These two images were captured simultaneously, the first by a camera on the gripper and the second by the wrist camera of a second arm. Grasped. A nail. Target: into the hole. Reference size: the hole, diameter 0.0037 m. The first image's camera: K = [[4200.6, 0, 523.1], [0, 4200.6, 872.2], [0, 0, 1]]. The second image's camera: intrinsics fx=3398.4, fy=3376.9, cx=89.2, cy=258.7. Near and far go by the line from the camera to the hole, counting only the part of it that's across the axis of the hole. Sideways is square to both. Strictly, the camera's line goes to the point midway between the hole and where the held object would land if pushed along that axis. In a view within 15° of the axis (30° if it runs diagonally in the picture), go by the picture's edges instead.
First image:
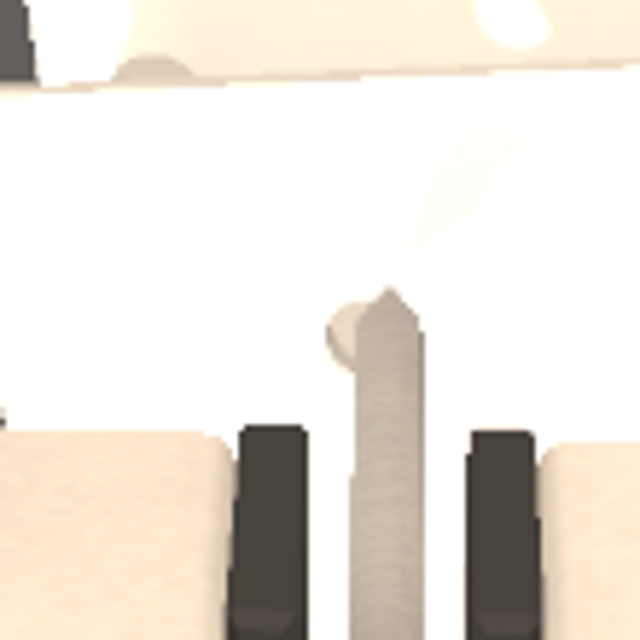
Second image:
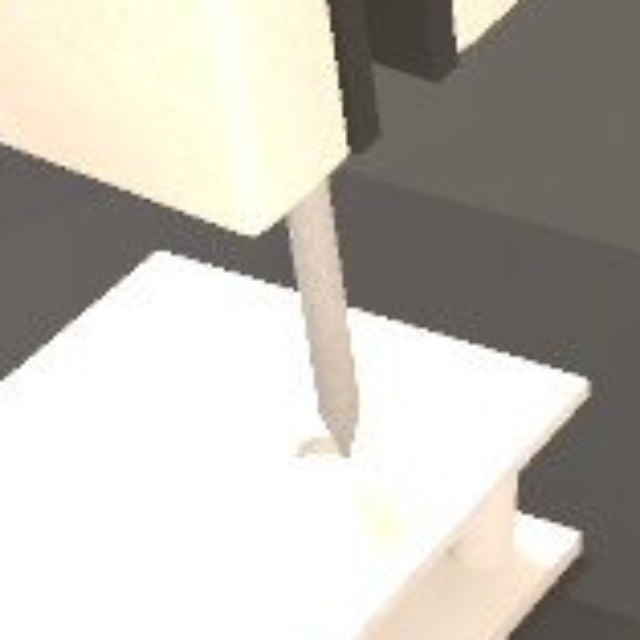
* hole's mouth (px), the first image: [364, 340]
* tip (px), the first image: [389, 290]
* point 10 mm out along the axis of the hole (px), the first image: [320, 434]
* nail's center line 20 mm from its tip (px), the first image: [386, 497]
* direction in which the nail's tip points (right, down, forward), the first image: [-0.02, -0.53, 0.85]
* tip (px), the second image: [347, 456]
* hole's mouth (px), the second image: [322, 448]
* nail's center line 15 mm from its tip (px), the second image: [321, 289]
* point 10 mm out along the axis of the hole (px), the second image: [323, 327]
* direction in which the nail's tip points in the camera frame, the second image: [0.16, 0.77, 0.62]
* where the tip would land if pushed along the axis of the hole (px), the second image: [347, 472]
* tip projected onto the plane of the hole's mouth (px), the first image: [395, 278]
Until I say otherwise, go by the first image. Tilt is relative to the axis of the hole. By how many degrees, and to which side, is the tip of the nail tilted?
10° to the left
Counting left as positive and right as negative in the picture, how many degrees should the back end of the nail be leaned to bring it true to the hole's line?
10°
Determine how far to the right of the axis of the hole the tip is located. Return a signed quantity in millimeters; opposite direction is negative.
0.0
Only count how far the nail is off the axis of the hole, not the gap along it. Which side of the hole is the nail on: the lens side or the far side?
the lens side
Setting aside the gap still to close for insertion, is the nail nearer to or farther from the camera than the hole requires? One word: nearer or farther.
nearer
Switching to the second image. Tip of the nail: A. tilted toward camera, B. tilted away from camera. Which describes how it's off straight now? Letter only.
B
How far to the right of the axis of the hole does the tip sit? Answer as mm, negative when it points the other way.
1.7
